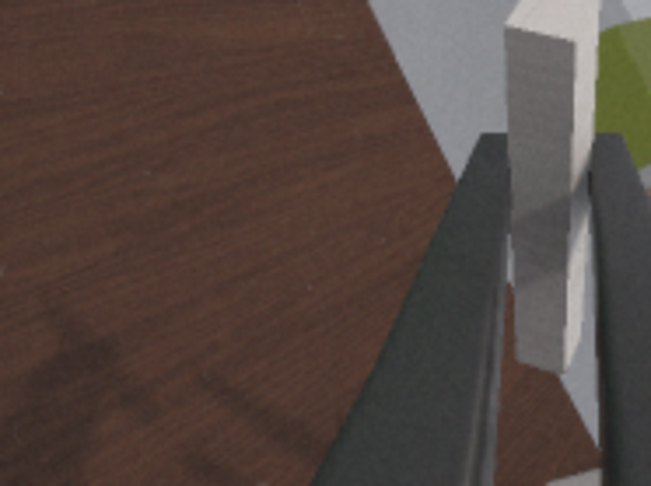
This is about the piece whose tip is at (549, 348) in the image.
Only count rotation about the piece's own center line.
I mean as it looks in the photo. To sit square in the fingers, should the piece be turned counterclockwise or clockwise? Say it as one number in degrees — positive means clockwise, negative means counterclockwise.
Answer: -19.7

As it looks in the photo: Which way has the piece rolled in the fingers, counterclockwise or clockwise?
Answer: Clockwise

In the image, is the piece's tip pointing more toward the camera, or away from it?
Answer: Away
